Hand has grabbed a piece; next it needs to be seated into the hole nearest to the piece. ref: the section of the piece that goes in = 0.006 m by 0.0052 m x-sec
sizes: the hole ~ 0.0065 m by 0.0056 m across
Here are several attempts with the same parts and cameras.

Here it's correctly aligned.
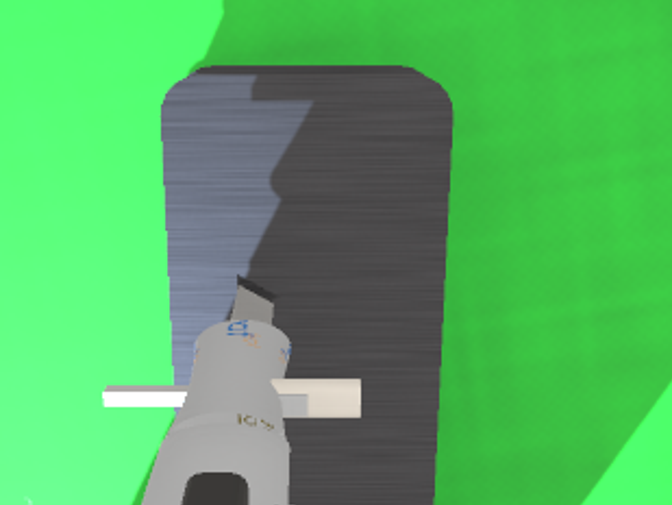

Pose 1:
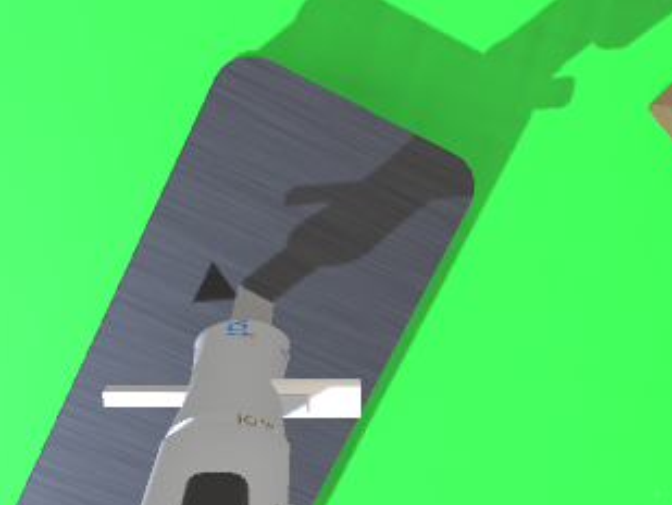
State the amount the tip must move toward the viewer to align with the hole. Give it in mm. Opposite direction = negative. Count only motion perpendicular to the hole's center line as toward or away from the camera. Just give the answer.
+3.1
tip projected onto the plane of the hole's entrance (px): (250, 302)
